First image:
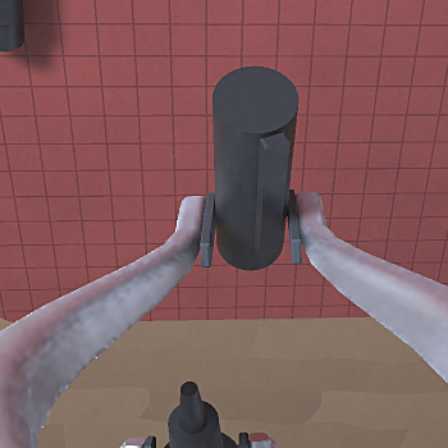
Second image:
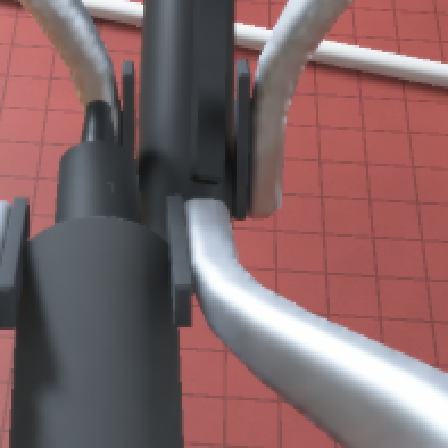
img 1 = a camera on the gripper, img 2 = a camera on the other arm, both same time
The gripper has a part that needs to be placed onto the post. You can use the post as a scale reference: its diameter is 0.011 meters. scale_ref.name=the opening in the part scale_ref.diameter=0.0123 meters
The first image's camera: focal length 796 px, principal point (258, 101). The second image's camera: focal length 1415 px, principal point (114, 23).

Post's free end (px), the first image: (189, 388)
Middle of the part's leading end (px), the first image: (250, 240)
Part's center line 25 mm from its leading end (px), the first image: (252, 179)
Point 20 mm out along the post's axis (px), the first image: (179, 314)
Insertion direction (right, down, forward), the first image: [0.04, 0.84, 0.54]
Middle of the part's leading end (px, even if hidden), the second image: (182, 263)
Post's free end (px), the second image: (98, 108)
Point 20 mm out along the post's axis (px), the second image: (99, 5)
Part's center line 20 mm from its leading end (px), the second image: (185, 141)
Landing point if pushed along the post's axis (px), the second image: (182, 277)
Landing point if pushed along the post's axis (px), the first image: (250, 248)

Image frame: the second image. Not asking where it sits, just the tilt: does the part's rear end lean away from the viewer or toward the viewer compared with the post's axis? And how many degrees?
18° toward

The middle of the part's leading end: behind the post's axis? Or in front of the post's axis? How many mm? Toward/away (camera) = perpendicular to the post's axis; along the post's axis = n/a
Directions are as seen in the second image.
37 mm behind

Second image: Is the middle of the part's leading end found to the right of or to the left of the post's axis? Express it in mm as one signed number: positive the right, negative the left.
11

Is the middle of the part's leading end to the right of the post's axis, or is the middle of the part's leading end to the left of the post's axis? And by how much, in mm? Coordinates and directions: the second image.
11 mm right

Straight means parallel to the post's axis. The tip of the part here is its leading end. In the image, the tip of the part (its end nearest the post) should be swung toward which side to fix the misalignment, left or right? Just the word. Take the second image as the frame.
right

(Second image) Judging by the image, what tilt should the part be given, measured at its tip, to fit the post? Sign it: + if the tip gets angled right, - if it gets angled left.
4°

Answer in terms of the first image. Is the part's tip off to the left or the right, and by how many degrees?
The left, 2°

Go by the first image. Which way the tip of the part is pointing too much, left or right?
It points too much to the left.
